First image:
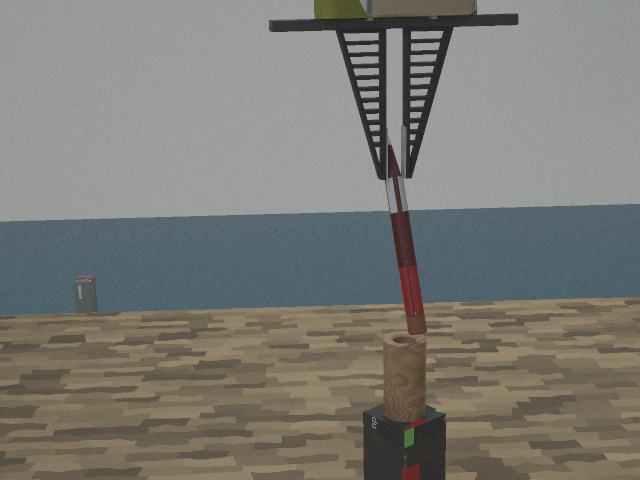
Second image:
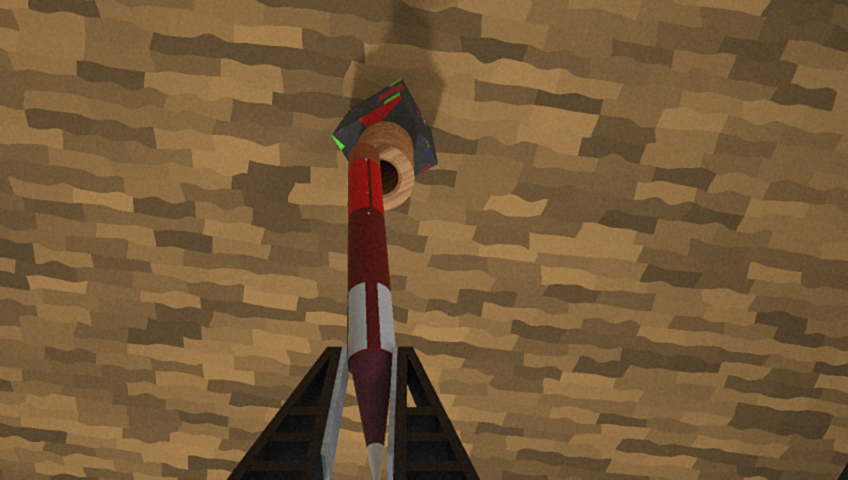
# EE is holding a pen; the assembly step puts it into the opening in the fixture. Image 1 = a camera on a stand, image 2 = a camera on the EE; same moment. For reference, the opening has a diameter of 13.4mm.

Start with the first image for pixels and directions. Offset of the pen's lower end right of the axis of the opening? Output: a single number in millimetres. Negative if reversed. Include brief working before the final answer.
Leading end at (418, 333), opening at (404, 338)
Gap along the axis ≈ 6.3 mm
Pushed straight in, it lands at (418, 344)
Its miss has a component of 13.3 px right
Scale that way ≈ 1.77 px/mm
Offset = 13.3 / 1.77 = 7.5 mm
Answer: 7.5
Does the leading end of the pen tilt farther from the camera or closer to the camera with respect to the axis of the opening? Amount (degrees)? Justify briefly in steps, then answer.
If it were straight, the pen would be seen about 69° from end-on
It's seen about 83° from end-on
Its back end leans 83 - 69 = 14° farther from the camera, so its leading end points closer to the camera
Answer: Closer, 14°
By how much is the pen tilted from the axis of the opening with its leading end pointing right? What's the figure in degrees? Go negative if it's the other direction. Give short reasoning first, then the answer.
Leading end at (418, 333)
50 mm back along its center line: (404, 245)
If it were straight, that would be at (418, 247)
The difference has a component of 14.3 px left
At about 1.81 px/mm, that's 14.3 / 1.81 = 7.9 mm
Its back end leans asin(7.9 / 50) = 9° that way, so its leading end points right
Answer: 9
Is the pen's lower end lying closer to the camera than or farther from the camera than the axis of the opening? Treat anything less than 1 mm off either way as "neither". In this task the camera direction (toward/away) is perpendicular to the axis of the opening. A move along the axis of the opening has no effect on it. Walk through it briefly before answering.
The first image: leading end at (418, 333), opening at (404, 338)
The second image: leading end at (363, 155), opening at (380, 178)
Let g be the gap along the axis, d the offset away from the first image's camera, and s the offset to the right in the first image
s ≈ 7.5 mm
In the first image it looks 2.9 mm out along the axis: 0.93 g + 0.36 d = 2.9
In the second image it looks -6.6 mm out along the axis: 0.28 g + 0.96 d - 0.07 s = -6.6
Solving: g = 6.3 mm, d = -8.2 mm
Answer: Closer
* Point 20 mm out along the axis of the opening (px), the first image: (404, 305)
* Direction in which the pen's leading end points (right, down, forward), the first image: [0.15, 0.99, 0.00]
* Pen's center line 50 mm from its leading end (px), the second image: (367, 247)
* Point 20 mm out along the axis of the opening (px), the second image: (376, 195)
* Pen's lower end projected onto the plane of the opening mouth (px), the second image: (365, 151)
